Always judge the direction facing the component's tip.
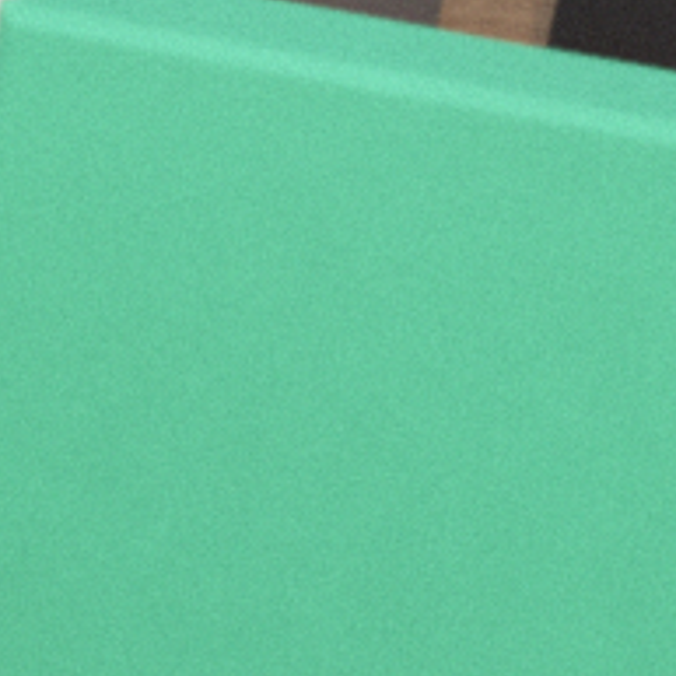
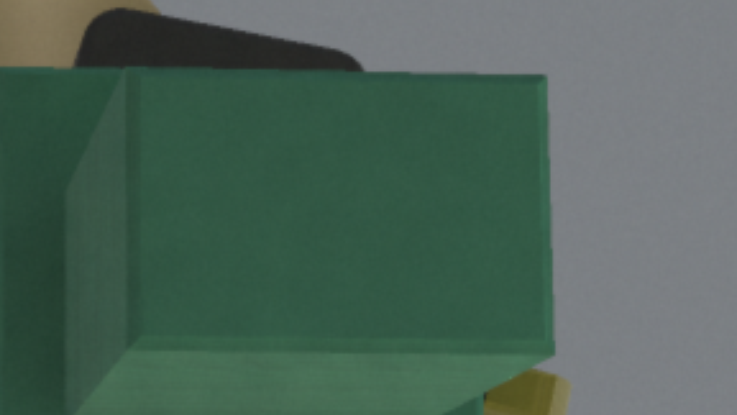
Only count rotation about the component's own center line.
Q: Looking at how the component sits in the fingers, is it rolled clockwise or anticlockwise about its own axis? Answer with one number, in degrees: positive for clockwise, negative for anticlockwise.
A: -14.0
